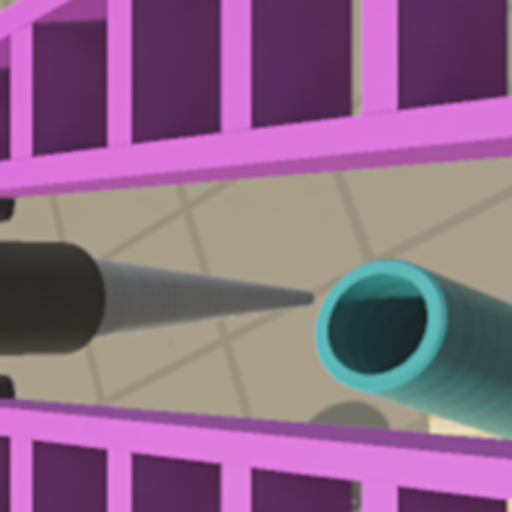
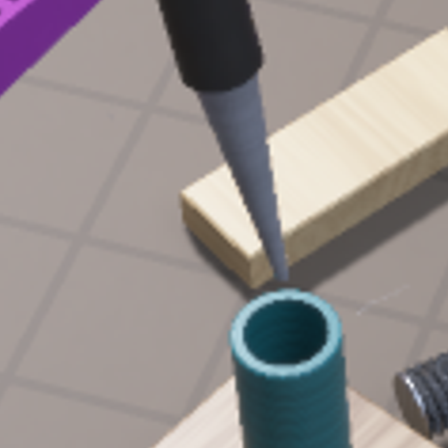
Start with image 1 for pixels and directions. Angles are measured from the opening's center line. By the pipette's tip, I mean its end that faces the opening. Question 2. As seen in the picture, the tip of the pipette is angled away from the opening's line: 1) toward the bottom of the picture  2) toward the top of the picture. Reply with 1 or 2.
2
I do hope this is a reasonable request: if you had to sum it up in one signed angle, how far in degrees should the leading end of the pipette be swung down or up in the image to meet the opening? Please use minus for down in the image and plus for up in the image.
-13°
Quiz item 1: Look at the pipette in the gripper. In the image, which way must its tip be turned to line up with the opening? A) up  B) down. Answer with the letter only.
B
